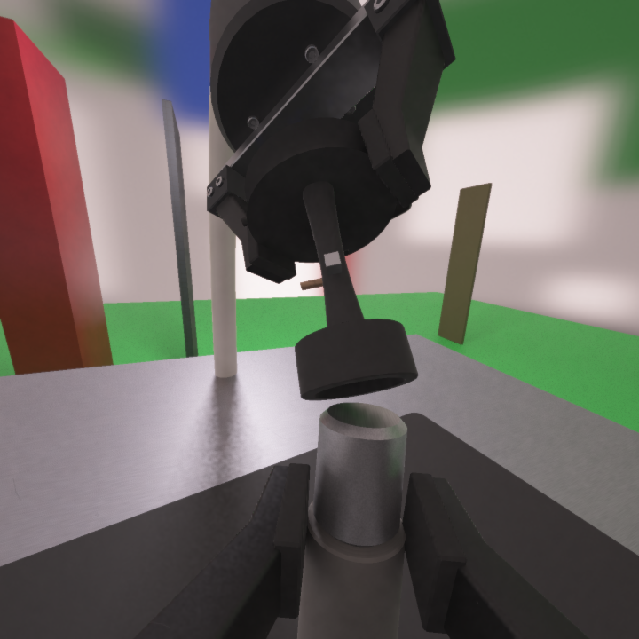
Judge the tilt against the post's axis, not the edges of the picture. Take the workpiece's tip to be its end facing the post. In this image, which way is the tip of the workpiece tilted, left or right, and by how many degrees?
Right, 17 degrees

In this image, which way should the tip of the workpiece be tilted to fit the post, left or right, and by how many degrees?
Left, 17 degrees

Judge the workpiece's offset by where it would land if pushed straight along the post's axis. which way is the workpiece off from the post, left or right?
left

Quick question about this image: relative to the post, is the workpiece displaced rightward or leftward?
It's displaced leftward.

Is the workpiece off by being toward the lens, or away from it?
Toward the lens, 2.1 mm.

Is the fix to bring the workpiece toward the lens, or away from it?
Away from the lens, 2.1 mm.

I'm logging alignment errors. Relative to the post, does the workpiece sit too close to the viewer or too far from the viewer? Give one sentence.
It sits too close to the viewer.

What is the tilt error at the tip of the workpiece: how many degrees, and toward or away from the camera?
21° toward the camera

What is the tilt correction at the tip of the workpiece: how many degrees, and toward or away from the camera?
21° away from the camera
